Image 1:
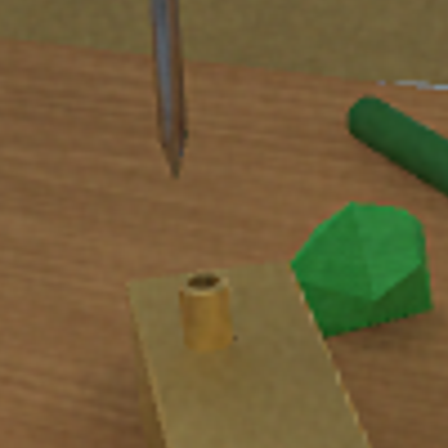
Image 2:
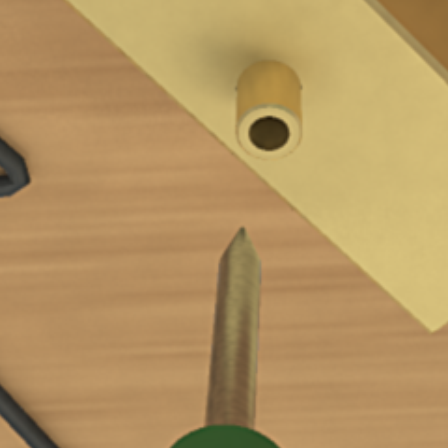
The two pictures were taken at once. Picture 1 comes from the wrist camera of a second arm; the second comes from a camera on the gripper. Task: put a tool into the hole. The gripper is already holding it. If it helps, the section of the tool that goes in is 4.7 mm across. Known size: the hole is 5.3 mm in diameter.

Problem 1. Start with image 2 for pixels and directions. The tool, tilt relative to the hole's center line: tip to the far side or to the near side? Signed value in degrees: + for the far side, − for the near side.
+4

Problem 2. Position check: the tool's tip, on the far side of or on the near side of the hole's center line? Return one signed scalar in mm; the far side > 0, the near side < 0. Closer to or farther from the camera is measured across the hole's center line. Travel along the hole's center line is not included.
+0.9
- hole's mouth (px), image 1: (203, 281)
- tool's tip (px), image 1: (175, 178)
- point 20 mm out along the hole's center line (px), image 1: (193, 170)
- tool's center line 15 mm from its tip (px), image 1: (169, 89)
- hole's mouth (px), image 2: (269, 133)
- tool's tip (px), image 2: (242, 229)
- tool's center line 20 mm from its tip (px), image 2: (235, 339)
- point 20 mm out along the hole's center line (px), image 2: (269, 231)
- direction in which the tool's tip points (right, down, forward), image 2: [0.02, -0.37, 0.93]
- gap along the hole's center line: 18.4 mm
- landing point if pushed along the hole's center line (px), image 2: (244, 139)
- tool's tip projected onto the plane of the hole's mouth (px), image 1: (185, 280)

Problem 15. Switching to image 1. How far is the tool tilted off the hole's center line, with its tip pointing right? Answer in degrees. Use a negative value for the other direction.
-1
